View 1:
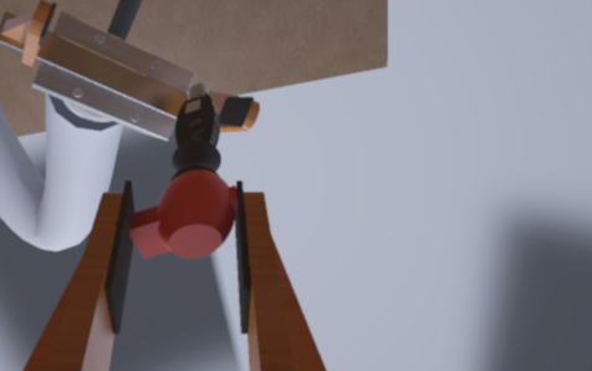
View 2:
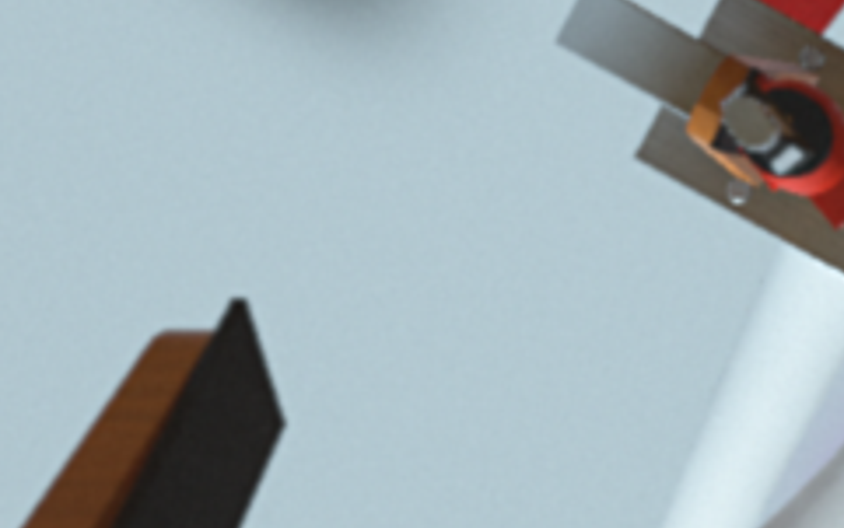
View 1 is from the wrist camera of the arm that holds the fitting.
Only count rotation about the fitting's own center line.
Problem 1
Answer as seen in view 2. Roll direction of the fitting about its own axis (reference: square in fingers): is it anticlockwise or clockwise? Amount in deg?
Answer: 21° clockwise
